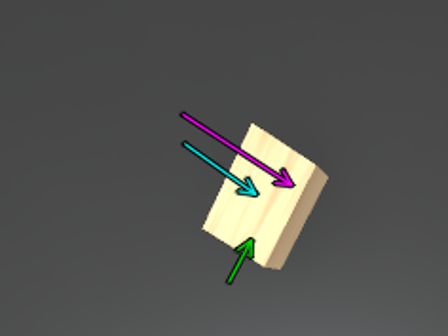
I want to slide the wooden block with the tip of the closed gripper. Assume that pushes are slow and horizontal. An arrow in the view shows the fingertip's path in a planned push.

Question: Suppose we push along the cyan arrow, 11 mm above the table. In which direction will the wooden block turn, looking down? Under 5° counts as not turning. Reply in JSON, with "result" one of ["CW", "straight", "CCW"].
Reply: {"result": "straight"}
